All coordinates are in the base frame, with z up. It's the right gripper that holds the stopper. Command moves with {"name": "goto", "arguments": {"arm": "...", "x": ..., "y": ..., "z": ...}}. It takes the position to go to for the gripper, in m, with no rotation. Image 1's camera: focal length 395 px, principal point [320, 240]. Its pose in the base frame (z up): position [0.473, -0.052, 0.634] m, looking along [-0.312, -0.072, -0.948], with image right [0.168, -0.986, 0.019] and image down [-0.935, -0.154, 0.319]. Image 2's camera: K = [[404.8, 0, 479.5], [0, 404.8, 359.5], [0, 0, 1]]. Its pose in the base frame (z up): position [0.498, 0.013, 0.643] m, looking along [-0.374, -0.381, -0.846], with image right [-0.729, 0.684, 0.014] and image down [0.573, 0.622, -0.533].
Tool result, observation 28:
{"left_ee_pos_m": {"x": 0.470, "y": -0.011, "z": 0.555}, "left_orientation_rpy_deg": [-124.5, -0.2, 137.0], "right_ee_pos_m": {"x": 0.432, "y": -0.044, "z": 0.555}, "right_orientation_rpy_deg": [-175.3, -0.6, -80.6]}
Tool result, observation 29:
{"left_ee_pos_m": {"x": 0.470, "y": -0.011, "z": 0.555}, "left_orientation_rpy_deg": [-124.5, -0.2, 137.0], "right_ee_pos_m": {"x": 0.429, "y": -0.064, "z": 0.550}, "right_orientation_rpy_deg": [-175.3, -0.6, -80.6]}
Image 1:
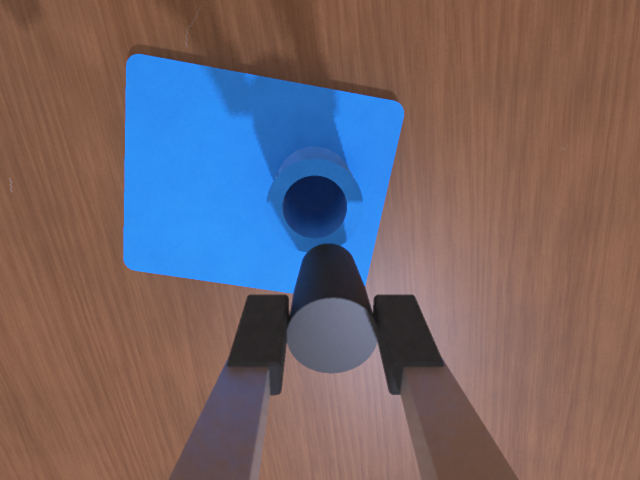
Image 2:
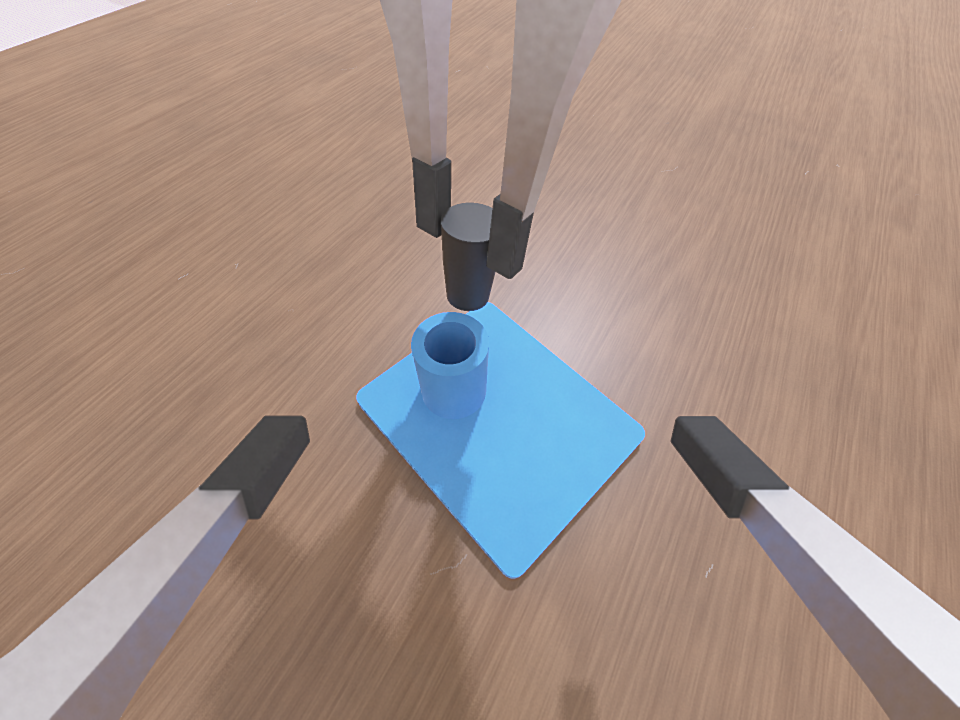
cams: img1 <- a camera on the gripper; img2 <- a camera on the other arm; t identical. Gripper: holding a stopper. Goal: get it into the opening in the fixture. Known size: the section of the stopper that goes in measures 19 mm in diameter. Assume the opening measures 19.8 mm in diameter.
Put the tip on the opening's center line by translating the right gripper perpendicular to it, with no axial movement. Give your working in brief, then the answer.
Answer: Now at {"x": 0.429, "y": -0.064, "z": 0.550}
Move by {"x": 0.015, "y": 0.006, "z": 0.000}
x: 0.429 + 0.015 = 0.444
y: -0.064 + 0.006 = -0.058
z: 0.550 + 0.000 = 0.550
Answer: {"name": "goto", "arguments": {"arm": "right", "x": 0.444, "y": -0.058, "z": 0.550}}
